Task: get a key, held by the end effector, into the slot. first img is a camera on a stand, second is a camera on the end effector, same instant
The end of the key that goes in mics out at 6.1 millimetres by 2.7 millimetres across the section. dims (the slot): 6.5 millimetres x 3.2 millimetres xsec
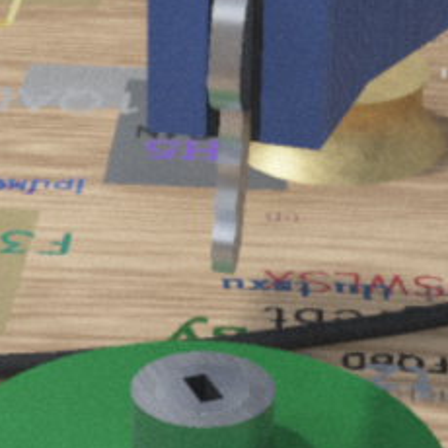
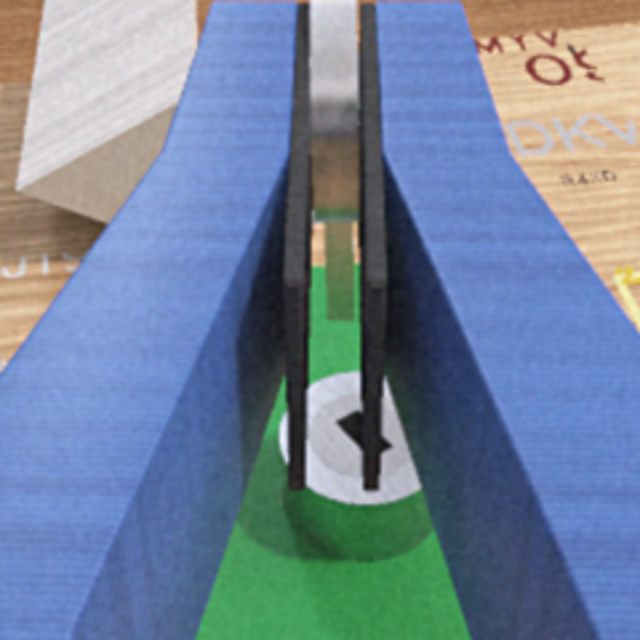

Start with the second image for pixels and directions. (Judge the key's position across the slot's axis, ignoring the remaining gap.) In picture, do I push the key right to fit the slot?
Yes

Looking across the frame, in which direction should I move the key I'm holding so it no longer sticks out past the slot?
To the right.

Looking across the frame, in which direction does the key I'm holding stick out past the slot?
To the left.

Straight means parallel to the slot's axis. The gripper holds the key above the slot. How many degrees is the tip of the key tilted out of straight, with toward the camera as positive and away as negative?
-10°

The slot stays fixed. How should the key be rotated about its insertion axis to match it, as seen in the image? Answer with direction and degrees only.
counterclockwise 36 degrees

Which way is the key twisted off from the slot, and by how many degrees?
Clockwise, 36°
